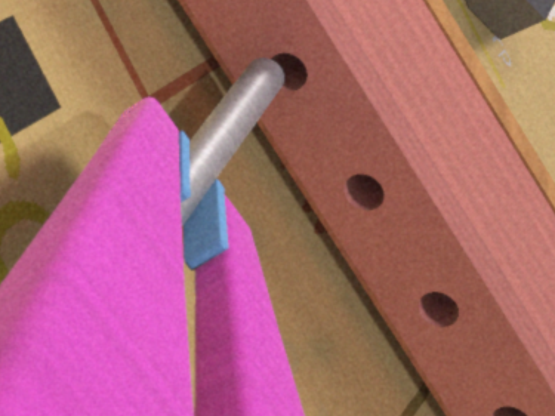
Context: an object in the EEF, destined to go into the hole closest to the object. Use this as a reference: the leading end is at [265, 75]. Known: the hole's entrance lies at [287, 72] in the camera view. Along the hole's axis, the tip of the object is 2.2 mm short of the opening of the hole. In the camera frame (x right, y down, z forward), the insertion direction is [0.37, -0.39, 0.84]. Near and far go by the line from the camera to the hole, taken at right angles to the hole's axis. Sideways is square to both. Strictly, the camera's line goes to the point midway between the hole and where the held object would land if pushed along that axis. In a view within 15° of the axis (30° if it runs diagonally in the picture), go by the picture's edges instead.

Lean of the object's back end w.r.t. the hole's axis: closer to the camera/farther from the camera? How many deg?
0°
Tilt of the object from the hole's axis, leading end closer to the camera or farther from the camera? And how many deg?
0°
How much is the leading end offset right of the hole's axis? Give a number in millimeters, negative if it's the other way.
-1.7
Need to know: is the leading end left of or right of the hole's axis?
left
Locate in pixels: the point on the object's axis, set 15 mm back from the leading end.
[219, 137]
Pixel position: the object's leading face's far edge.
[255, 89]
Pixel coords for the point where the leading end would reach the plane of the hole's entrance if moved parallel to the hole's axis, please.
[271, 67]
